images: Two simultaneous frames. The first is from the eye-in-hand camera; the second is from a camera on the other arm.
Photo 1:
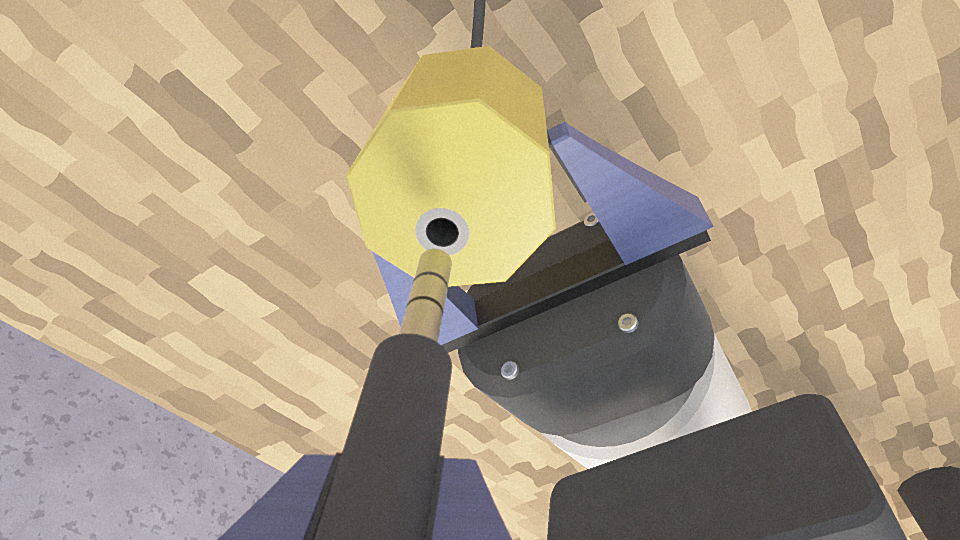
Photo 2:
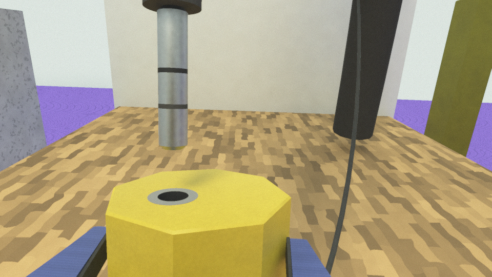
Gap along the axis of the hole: 11.2 mm
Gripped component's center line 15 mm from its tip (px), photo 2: [173, 80]
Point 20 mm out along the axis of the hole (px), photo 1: [430, 285]

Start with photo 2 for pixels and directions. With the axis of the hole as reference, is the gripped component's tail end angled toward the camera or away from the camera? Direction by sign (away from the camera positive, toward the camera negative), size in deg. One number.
0
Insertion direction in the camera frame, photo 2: [-0.03, 0.99, 0.15]
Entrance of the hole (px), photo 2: [173, 196]
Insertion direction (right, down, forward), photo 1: [0.06, -0.54, 0.84]
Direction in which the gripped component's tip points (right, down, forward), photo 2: [-0.03, 0.99, 0.15]
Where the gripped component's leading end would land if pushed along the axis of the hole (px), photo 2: [173, 196]
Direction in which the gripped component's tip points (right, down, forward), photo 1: [0.06, -0.54, 0.84]

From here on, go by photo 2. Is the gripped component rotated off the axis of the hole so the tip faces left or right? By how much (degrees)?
0°
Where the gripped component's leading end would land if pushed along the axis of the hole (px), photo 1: [442, 232]
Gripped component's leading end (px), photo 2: [173, 148]
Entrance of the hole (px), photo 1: [442, 232]
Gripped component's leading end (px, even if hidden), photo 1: [436, 260]
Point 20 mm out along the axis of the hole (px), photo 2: [172, 109]
